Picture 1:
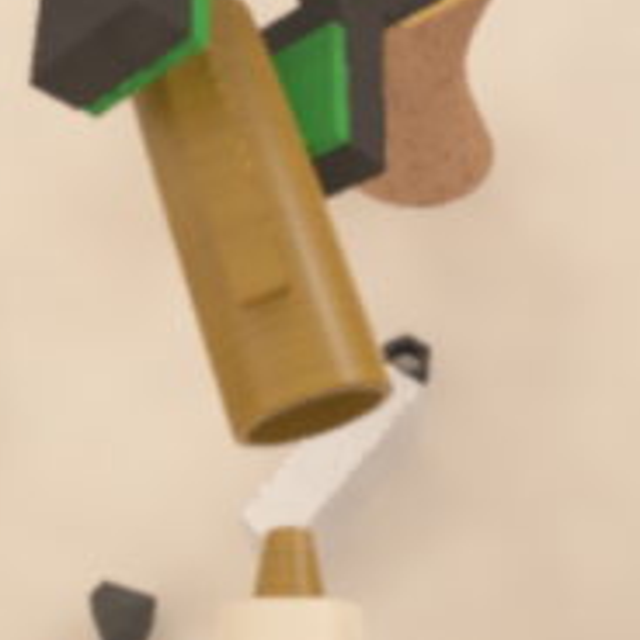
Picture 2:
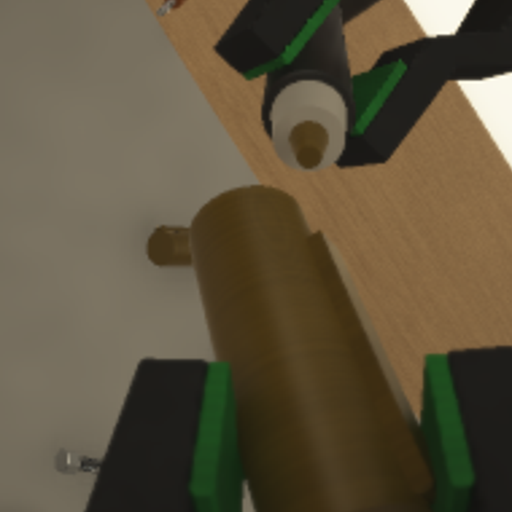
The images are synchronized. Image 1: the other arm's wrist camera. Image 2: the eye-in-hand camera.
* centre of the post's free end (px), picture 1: [289, 531]
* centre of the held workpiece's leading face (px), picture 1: [314, 417]
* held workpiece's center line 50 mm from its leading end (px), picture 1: [195, 65]
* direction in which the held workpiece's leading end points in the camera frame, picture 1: [0.30, 0.91, -0.28]
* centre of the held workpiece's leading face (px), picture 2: [247, 231]
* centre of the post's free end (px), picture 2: [309, 157]
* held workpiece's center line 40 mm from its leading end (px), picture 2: [316, 440]
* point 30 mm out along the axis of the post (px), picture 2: [309, 253]
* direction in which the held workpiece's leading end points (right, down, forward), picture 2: [-0.28, -0.48, 0.83]
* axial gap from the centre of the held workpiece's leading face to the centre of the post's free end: 15 mm
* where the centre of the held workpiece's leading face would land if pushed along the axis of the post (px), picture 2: [253, 185]
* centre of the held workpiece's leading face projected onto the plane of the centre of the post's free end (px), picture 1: [315, 555]
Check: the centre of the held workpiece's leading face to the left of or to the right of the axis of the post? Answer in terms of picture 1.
right
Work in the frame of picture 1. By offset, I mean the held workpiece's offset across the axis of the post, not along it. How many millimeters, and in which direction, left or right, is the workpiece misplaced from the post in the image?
3 mm, right
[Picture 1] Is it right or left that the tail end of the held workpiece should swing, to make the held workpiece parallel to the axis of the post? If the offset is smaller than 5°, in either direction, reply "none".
right
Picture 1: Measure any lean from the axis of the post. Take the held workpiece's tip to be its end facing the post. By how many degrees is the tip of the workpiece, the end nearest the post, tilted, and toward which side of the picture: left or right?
18° to the right
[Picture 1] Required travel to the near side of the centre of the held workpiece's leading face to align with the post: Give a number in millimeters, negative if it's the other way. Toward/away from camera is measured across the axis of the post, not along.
11
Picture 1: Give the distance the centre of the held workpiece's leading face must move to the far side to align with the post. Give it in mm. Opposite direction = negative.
-11
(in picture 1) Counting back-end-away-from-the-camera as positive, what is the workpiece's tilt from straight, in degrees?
-5 degrees
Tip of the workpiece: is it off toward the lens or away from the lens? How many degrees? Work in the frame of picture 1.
Away from the lens, 5°
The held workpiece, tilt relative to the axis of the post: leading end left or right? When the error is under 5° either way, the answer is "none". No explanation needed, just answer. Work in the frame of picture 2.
left
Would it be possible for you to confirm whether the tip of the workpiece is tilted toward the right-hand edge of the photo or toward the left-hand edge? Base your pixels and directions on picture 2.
It is tilted toward the left-hand edge.
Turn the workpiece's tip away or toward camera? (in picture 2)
away
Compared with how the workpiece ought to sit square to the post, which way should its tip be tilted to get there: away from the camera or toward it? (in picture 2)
Away from the camera
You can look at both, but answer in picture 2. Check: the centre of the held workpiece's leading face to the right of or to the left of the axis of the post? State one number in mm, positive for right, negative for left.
-9
